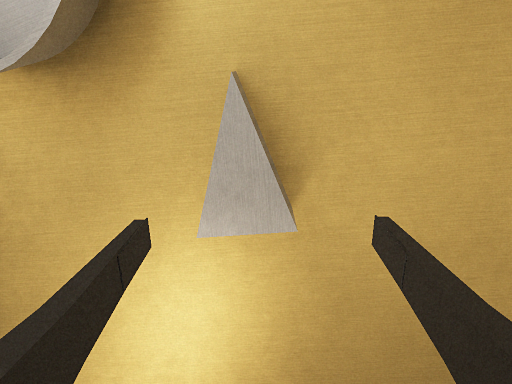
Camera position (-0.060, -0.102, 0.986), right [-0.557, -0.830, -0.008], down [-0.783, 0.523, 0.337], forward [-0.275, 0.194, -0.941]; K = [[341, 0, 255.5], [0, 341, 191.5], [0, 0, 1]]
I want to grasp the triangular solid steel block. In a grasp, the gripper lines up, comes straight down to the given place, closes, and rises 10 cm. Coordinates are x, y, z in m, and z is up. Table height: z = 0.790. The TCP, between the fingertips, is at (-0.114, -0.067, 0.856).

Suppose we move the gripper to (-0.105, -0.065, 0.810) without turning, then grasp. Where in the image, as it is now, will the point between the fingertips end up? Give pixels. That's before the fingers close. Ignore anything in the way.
(248, 183)

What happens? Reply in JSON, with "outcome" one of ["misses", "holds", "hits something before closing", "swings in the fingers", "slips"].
{"outcome": "holds"}
